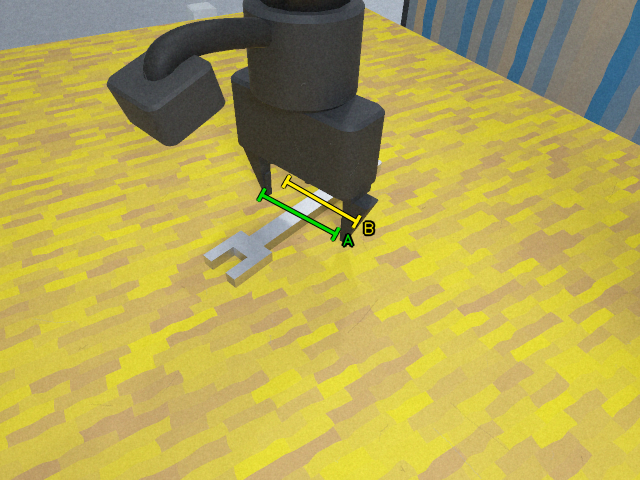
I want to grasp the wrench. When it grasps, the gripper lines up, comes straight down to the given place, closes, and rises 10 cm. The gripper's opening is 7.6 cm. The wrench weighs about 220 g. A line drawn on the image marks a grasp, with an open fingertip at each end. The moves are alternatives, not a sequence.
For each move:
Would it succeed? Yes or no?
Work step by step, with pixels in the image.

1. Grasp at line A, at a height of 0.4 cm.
Open fingertips: [261, 194] and [335, 234]
Way in: clear.
The fingers overlap it by 0.5 cm from their tips.
Width at the pads: 1.4 cm
Once gripped, the pads press on it head-on.
Weight: about 220 g
Center of mass: [301, 214], 0.1 cm horizontally from the middle of where it's gripped
The pads can hold that.
Answer: Yes

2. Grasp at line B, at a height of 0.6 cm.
Open fingertips: [286, 181] and [356, 221]
Way in: clear.
The fingers overlap it by 0.3 cm from their tips.
Width at the pads: 1.4 cm
Once gripped, the pads press on it head-on.
Weight: about 220 g
Center of mass: [301, 214], 2.2 cm horizontally from the middle of where it's gripped
The pads can hold that.
Answer: Yes
